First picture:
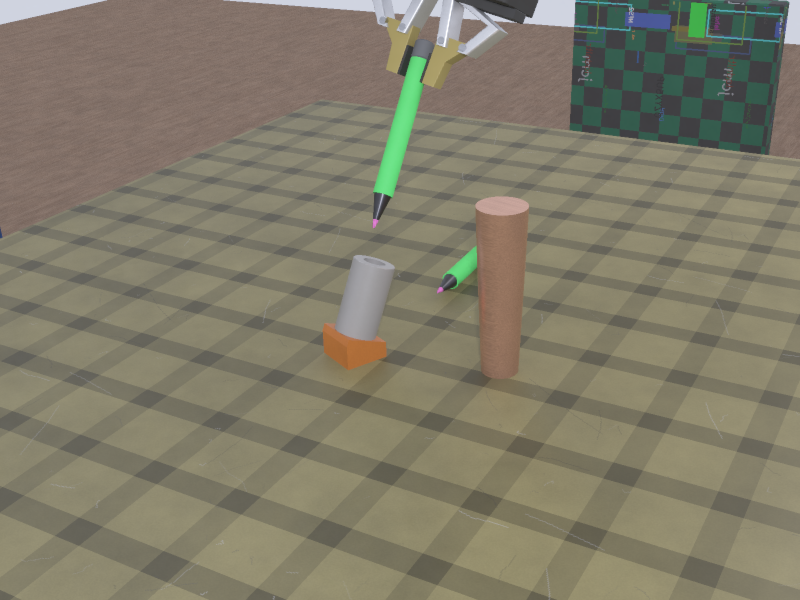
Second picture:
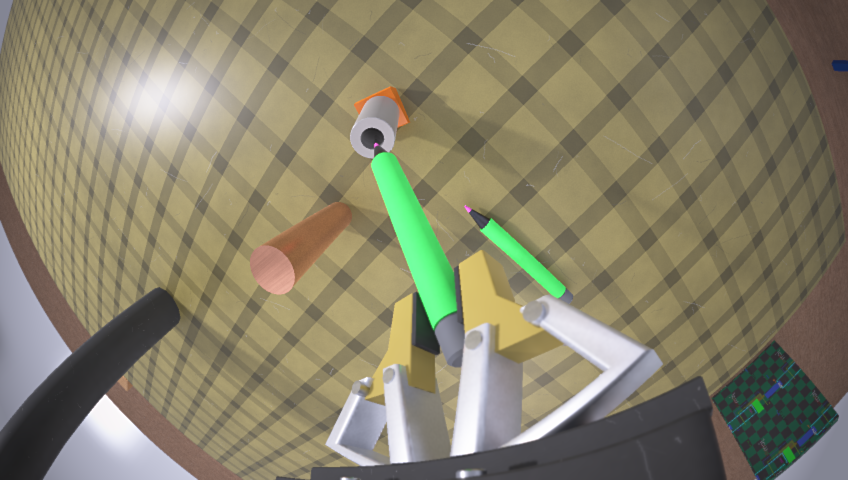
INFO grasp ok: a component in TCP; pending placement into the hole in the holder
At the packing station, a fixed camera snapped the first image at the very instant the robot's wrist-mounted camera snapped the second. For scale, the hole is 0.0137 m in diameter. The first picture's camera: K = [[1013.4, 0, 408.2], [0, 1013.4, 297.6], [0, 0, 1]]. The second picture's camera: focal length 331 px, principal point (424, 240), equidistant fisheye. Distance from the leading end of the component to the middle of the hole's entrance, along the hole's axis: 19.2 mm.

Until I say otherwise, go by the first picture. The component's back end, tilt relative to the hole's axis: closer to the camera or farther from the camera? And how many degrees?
18° farther

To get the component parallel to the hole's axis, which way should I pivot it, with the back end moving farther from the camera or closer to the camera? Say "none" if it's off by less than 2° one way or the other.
closer
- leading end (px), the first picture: (373, 227)

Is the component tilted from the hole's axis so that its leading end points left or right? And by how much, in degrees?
0°
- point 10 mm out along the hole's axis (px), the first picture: (378, 246)

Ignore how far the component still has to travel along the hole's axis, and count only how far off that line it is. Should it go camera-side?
Yes.
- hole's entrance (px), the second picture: (372, 138)
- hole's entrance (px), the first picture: (374, 261)
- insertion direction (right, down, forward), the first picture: [-0.27, 0.94, 0.23]
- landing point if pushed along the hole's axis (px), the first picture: (365, 258)
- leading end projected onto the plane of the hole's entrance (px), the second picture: (379, 130)
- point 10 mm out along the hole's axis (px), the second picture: (370, 145)
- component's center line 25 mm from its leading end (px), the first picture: (384, 188)
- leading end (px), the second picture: (375, 144)
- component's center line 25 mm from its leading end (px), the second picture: (386, 168)

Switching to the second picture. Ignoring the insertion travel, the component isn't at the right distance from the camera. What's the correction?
Move it farther from the camera.

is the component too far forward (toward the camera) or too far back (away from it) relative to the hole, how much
too far forward, 6.3 mm
